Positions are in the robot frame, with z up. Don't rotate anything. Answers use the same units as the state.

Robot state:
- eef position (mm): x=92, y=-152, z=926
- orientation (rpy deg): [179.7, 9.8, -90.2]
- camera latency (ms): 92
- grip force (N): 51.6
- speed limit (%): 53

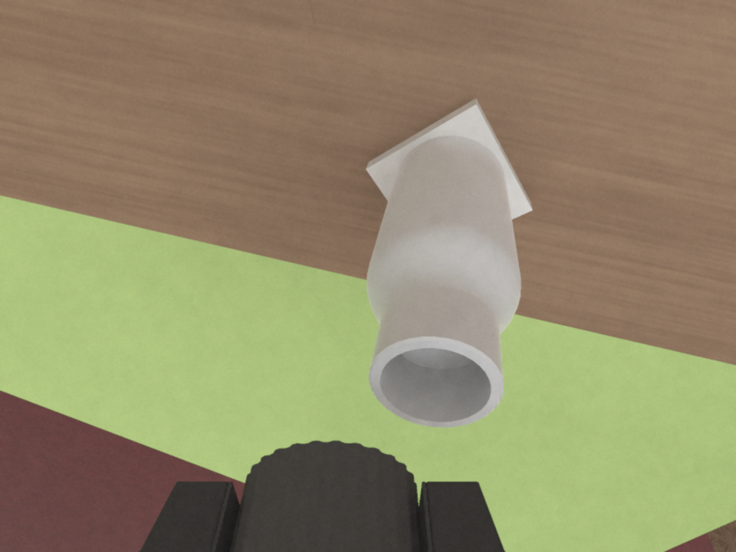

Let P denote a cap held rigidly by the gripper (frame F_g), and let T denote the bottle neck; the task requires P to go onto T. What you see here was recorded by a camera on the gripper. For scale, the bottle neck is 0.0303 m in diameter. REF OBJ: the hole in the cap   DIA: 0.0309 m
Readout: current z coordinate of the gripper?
926

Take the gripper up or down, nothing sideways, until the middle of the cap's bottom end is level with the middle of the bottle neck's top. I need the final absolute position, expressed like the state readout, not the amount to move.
x=92, y=-152, z=904

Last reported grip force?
51.6 N
